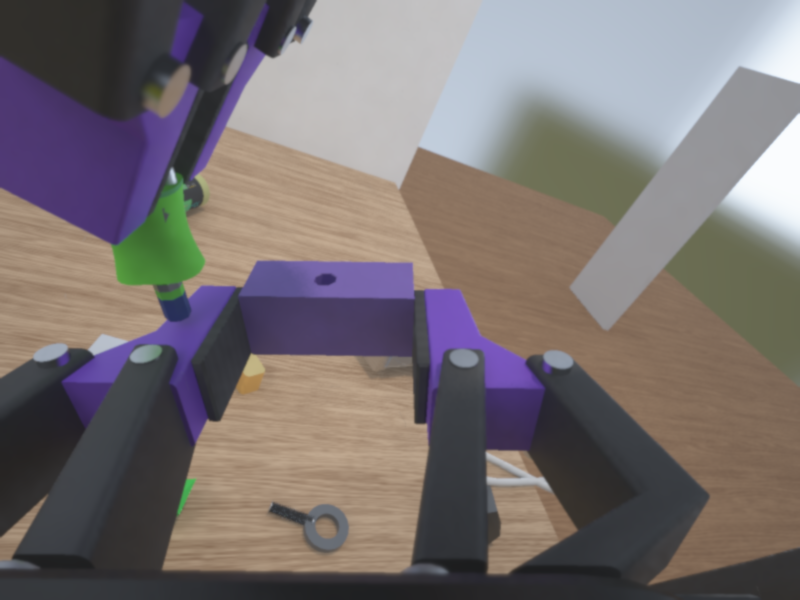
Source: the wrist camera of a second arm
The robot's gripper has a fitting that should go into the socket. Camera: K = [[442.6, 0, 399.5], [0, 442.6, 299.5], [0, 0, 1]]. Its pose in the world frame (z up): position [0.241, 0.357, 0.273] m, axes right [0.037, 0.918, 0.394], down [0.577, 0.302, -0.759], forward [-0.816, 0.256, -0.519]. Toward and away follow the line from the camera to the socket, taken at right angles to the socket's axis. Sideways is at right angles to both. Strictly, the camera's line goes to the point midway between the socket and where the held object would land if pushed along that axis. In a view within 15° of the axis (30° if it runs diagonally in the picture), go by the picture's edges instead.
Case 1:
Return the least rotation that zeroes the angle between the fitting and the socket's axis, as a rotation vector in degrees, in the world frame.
[0, 0, 0]
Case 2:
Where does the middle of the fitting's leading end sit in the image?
(178, 315)
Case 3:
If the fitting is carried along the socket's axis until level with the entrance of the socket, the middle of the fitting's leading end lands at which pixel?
(180, 320)
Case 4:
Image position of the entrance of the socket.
(325, 279)
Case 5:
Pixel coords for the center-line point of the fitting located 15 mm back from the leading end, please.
(153, 243)
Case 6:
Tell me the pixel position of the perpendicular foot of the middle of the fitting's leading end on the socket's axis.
(324, 273)
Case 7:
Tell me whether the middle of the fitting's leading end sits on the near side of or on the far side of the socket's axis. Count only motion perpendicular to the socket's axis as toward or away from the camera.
near side
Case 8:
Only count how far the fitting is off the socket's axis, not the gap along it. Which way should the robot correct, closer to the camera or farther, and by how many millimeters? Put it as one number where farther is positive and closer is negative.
+5 mm
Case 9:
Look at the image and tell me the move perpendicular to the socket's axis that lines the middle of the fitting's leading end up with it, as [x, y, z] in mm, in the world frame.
[-14.2, 23.6, 9.7]
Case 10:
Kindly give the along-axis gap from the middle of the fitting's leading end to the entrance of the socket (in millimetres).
1 mm
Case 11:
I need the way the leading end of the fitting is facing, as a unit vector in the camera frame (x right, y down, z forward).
[-0.02, 0.81, 0.58]
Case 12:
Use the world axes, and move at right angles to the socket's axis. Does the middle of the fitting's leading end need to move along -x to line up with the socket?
yes
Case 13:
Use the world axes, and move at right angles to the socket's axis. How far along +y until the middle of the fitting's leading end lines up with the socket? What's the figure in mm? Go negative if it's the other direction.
24
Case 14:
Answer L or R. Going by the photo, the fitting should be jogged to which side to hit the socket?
R
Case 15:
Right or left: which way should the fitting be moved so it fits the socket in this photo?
right
